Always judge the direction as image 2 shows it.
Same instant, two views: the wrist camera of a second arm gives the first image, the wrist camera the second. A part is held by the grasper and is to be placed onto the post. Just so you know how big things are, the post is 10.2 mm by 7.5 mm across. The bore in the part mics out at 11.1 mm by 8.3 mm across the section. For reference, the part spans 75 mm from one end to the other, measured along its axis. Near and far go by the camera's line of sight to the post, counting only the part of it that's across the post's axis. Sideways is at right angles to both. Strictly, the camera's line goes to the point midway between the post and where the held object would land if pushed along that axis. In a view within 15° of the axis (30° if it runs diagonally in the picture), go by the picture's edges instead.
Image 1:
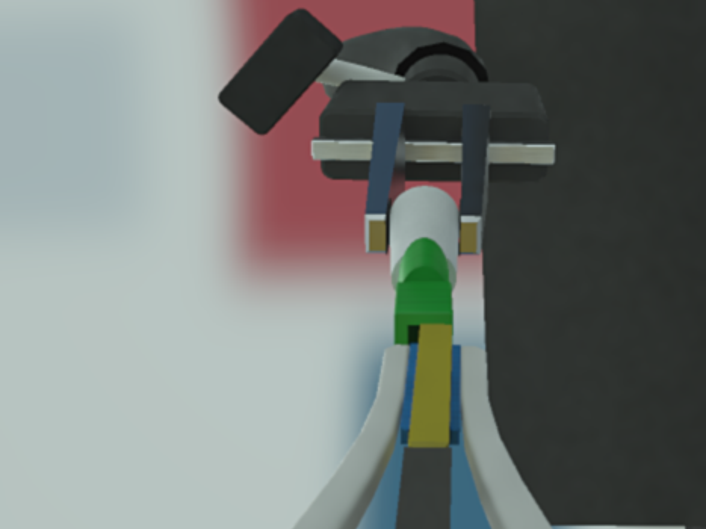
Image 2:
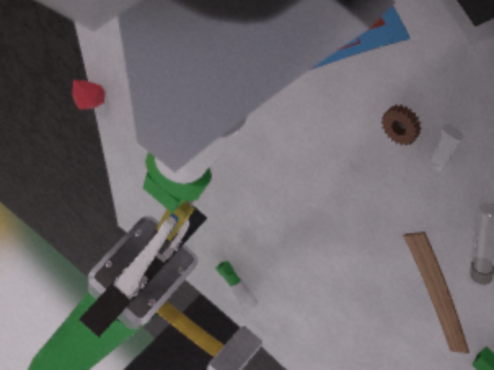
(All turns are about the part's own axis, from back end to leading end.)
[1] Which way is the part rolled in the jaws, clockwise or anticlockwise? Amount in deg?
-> 0°
